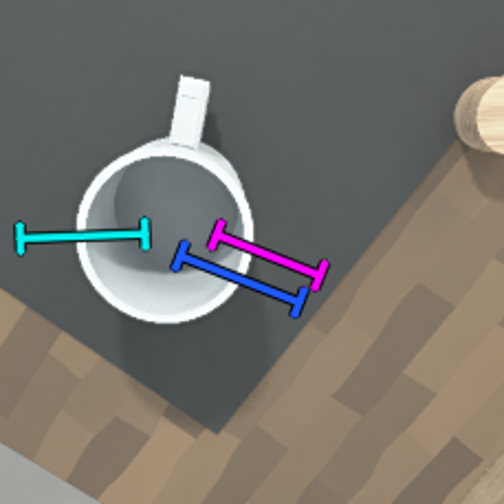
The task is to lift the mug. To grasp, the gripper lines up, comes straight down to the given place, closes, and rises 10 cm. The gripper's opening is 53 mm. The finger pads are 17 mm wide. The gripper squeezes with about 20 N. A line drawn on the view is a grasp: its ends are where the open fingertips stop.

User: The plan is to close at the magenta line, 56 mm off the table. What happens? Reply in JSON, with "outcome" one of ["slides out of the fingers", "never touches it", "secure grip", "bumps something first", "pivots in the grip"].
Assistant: {"outcome": "secure grip"}
